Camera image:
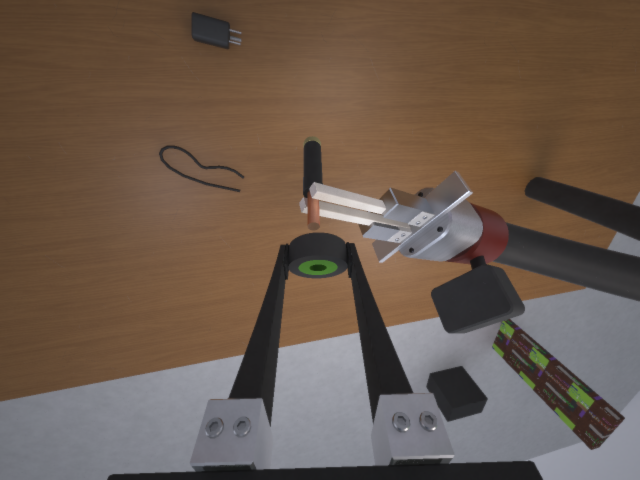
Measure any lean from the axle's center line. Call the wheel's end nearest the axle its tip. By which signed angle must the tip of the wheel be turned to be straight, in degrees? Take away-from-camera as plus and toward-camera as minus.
+8°

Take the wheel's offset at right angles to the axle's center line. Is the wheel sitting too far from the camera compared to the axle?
Yes

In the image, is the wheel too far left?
No
